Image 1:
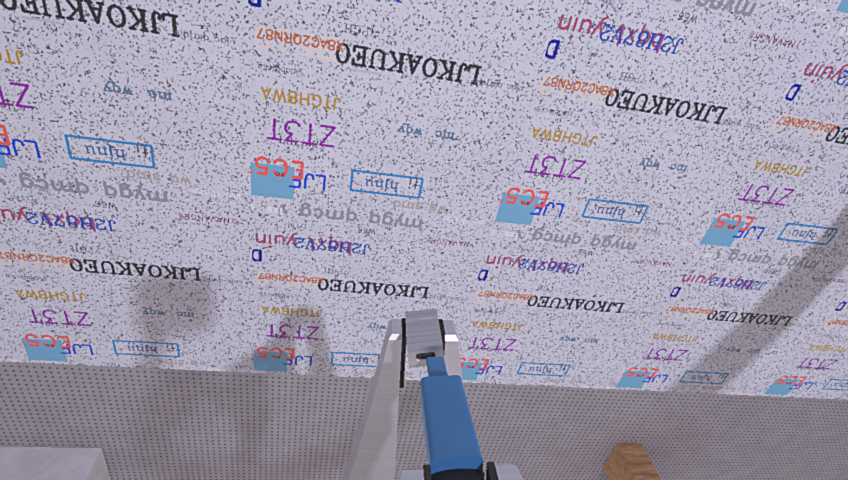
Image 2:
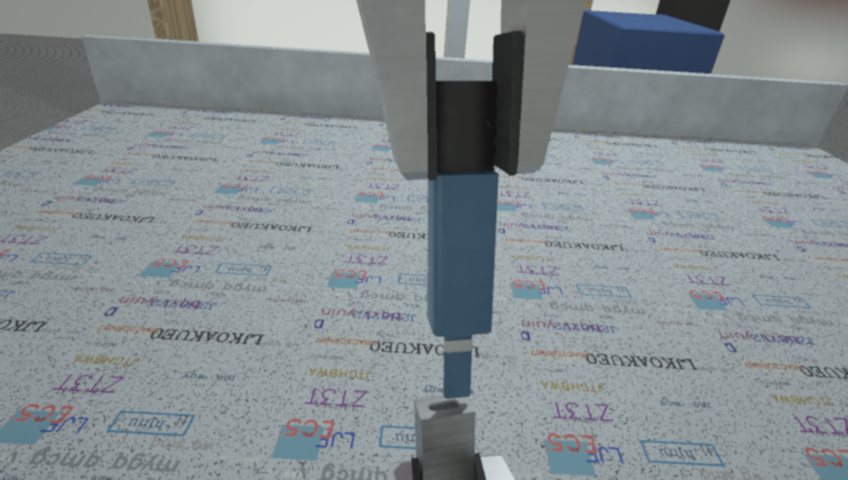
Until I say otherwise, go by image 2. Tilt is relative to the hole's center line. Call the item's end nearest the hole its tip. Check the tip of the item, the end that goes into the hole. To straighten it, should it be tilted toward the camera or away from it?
Away from it
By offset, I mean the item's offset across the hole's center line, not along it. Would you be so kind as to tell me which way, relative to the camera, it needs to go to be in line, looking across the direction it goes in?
Toward the camera
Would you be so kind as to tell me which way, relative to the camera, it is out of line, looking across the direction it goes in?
Away from the camera
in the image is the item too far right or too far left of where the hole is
too far right
